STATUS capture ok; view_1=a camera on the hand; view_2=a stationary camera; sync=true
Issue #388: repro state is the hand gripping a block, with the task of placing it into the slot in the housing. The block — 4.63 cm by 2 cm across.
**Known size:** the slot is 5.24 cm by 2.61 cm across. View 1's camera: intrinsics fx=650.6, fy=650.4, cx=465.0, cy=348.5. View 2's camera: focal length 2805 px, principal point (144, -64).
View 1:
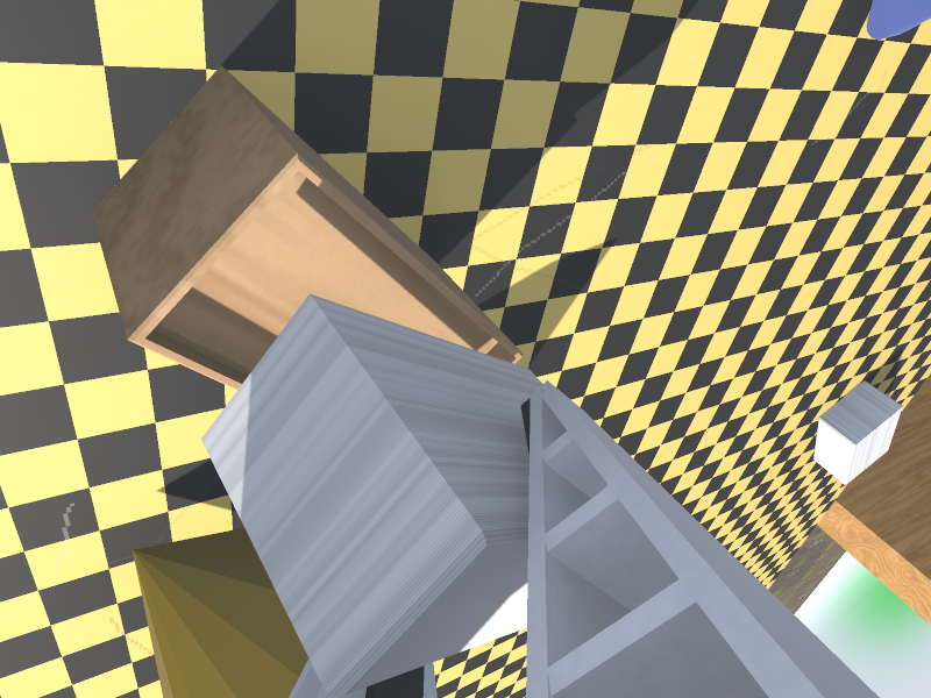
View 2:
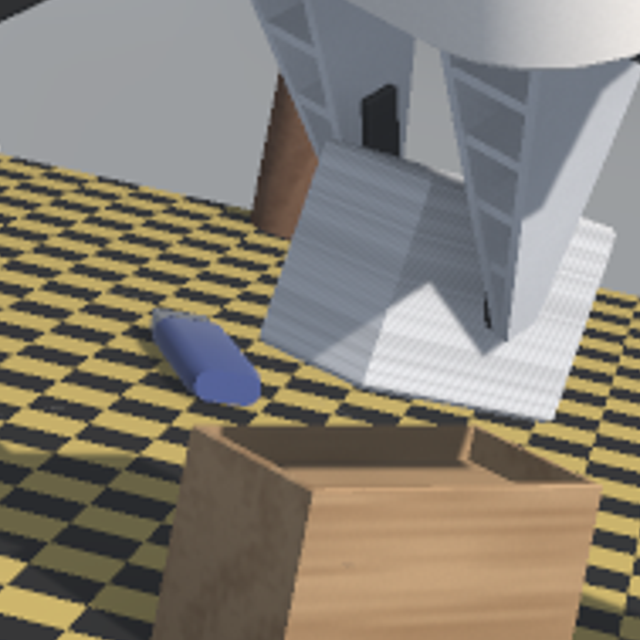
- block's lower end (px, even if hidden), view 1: (394, 393)
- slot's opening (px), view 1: (367, 350)
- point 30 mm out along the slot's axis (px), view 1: (473, 504)
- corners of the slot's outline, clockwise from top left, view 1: (298, 170), (516, 358), (411, 463), (144, 338)
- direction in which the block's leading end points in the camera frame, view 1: [-0.56, -0.65, 0.51]
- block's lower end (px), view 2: (407, 384)
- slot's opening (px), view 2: (399, 454)
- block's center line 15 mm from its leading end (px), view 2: (441, 286)
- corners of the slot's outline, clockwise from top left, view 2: (204, 426), (474, 426), (591, 482), (315, 486)
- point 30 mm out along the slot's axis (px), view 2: (439, 253)
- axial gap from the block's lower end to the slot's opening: 11 mm
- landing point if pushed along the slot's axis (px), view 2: (393, 454)
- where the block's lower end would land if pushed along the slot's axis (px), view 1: (362, 346)
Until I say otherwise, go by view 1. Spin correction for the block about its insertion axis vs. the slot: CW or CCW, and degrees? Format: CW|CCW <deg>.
CW 9.5
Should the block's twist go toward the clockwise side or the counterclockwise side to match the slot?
clockwise
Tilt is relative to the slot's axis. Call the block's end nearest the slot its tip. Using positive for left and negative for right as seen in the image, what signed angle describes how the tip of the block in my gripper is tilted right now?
1.8°
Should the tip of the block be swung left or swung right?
It should be swung right.
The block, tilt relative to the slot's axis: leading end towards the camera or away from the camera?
towards
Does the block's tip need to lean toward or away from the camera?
It needs to lean away from the camera.
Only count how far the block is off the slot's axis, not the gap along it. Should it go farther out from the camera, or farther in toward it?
Farther out from the camera, 1 mm.
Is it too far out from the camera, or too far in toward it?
Too far in toward the camera, 1 mm.
